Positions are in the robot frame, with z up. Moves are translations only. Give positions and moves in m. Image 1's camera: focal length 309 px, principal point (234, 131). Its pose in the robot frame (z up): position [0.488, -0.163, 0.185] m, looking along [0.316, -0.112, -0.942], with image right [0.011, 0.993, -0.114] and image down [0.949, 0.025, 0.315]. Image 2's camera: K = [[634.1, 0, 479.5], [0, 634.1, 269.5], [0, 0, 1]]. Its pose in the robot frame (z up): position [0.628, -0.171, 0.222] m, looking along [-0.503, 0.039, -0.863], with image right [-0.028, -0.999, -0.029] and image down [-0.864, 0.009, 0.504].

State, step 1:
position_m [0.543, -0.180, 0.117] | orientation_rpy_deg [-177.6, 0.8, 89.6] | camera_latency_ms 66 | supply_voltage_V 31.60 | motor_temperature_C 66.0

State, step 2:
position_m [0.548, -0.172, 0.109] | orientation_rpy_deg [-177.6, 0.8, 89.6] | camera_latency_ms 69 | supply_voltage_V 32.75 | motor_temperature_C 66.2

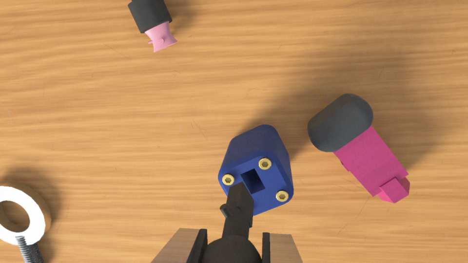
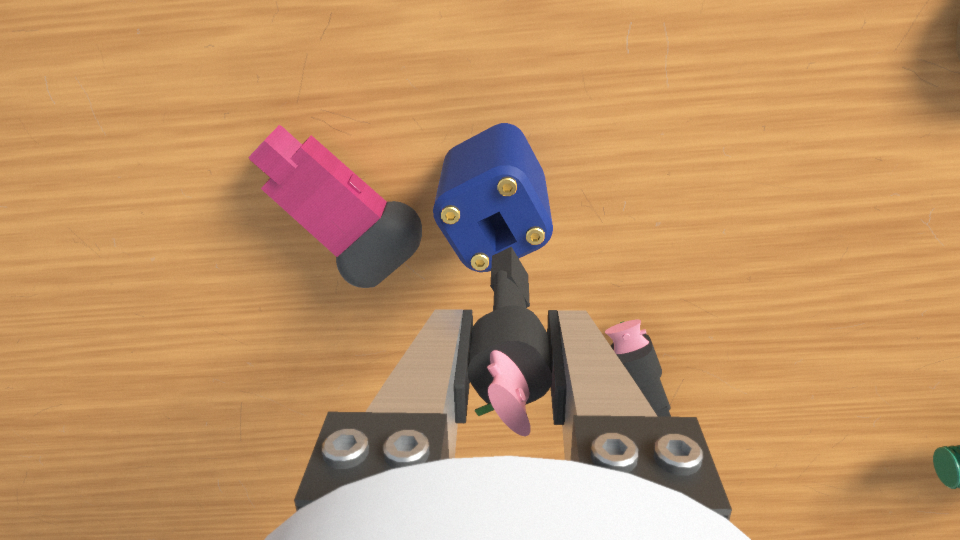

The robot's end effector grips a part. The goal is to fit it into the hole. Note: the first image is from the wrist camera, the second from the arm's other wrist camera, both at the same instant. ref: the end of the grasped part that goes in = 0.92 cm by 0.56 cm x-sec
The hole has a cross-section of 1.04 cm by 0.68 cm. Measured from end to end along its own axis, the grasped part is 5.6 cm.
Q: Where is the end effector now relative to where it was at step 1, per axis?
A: [0.005, 0.008, -0.008]
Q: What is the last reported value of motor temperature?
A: 66.2 C
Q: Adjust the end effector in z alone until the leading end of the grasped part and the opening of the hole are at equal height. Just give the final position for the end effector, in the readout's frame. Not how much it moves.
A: [0.548, -0.172, 0.095]
